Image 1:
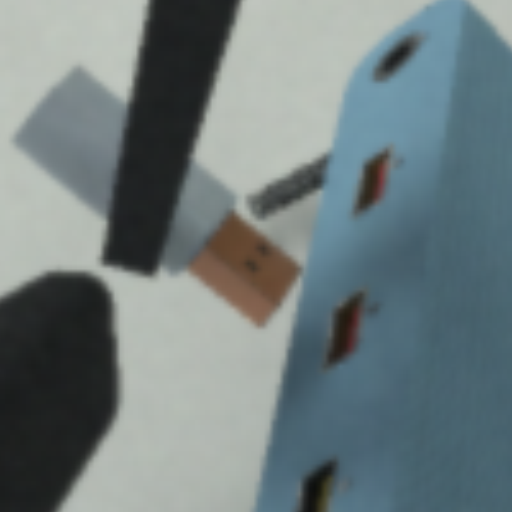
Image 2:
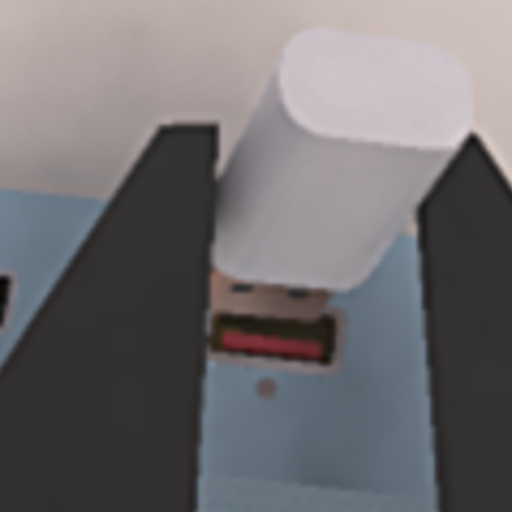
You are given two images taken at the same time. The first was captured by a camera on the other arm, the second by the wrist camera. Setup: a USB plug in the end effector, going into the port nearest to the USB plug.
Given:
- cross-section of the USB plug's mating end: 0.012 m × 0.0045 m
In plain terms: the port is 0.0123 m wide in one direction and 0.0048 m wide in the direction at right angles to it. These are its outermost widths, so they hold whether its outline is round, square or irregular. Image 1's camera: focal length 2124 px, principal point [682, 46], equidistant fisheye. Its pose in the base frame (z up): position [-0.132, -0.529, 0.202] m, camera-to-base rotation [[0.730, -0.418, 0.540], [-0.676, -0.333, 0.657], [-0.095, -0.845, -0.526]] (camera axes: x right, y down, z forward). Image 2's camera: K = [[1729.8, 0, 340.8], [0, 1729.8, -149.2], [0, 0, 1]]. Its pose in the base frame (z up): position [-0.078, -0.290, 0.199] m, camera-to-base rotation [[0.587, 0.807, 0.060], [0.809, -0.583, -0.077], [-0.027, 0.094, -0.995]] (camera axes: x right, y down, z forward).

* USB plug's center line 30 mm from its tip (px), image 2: [345, 141]

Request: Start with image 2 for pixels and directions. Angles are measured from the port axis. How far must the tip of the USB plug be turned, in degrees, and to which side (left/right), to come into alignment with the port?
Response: 14.4 degrees, right

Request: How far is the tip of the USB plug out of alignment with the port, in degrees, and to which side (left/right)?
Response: 14.4 degrees, left
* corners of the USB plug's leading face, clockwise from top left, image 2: [192, 264], [316, 277], [316, 322], [191, 310]
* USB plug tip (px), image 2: [254, 293]
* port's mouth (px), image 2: [273, 333]

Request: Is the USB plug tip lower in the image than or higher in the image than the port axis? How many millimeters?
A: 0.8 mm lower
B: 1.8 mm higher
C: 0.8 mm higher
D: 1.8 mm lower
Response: B

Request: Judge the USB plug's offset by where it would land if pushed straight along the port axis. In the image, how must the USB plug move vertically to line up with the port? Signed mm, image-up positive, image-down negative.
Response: -1.8 mm
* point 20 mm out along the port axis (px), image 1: [235, 230]
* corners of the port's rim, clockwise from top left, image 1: [337, 307], [364, 290], [353, 351], [325, 369]
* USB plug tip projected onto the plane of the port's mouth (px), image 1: [334, 344]
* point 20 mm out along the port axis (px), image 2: [273, 286]
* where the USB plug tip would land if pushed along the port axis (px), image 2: [255, 315]
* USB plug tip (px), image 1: [282, 298]
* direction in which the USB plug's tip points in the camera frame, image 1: [0.76, 0.64, 0.14]

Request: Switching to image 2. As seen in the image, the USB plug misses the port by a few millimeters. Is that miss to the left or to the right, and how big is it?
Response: To the left, 1.8 mm

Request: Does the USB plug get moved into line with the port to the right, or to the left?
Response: right

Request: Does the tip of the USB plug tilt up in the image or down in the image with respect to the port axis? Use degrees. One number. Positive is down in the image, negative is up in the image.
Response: 11.1
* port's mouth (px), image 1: [345, 329]
